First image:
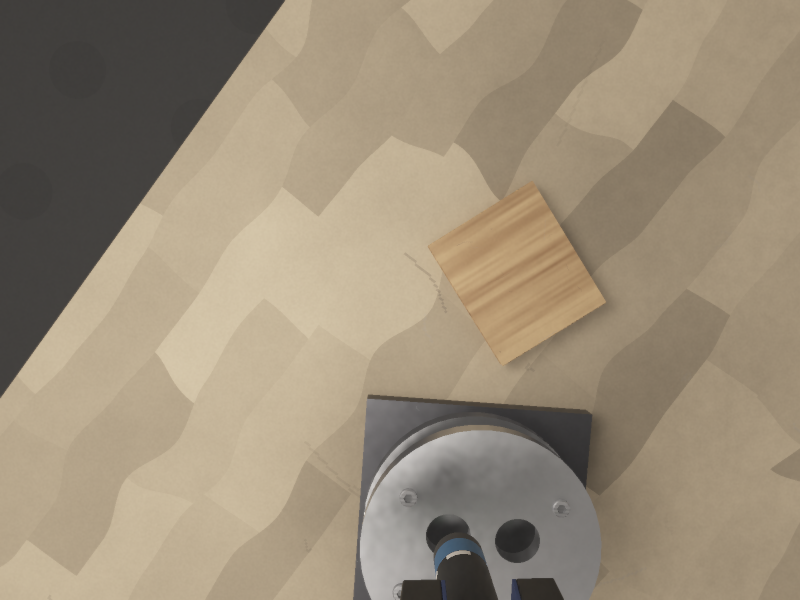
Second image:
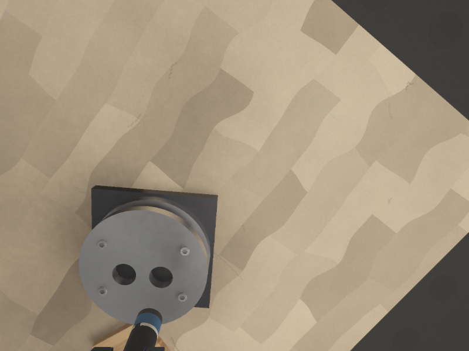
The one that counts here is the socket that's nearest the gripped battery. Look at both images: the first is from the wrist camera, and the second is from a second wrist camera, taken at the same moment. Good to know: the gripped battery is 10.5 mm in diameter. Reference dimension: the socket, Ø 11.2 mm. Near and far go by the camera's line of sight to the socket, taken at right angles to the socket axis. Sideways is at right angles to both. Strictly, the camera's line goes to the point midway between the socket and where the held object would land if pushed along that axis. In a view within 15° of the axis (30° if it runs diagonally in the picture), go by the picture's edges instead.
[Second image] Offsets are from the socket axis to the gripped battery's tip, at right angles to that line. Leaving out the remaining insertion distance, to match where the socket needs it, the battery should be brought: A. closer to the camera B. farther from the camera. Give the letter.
A

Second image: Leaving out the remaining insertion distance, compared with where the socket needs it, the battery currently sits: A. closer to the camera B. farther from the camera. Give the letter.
B

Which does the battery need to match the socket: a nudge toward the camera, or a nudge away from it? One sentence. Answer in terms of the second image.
It needs a nudge toward the camera.

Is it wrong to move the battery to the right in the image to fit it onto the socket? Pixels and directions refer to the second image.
Yes
